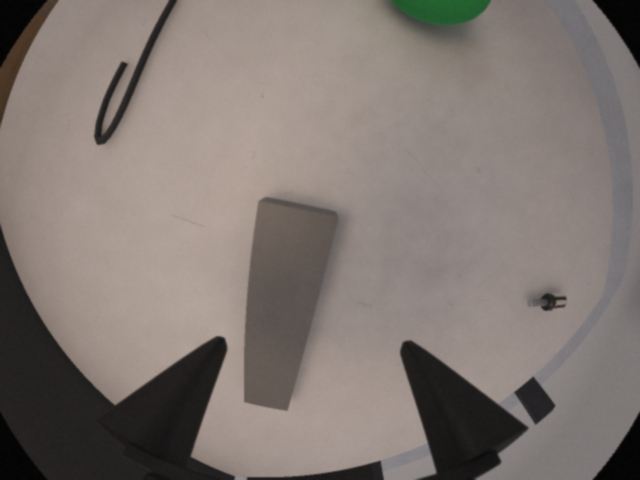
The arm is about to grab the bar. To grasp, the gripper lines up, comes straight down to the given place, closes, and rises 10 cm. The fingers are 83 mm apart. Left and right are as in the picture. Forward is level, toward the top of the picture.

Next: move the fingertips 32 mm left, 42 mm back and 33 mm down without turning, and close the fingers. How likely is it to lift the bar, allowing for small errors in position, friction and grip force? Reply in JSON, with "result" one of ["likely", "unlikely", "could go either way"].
{"result": "could go either way"}
